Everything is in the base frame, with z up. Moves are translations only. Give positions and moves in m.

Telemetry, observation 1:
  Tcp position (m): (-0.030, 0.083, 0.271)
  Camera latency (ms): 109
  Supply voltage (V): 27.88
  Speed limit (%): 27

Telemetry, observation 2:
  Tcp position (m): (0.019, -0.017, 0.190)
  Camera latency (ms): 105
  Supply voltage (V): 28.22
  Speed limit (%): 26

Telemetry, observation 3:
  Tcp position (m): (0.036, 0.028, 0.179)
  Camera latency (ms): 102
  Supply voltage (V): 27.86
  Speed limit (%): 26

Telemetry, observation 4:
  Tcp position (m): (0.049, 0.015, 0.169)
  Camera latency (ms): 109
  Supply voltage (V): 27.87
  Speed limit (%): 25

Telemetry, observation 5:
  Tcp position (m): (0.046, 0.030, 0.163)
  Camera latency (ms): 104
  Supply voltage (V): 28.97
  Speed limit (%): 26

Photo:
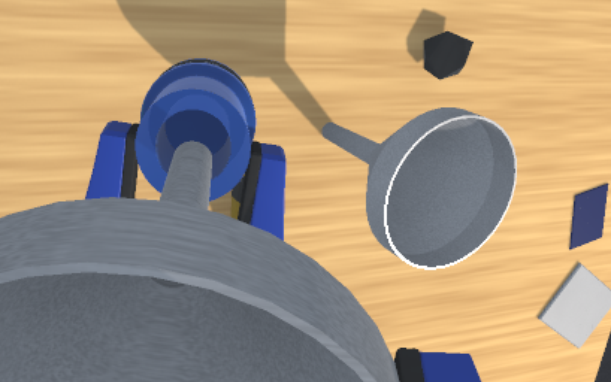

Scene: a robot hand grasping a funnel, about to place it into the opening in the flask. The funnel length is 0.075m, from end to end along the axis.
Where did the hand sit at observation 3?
(0.036, 0.028, 0.179)

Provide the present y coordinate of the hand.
0.030

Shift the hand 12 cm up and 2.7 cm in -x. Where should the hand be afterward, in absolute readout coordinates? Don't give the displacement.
(0.019, 0.030, 0.283)

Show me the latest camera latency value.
104 ms
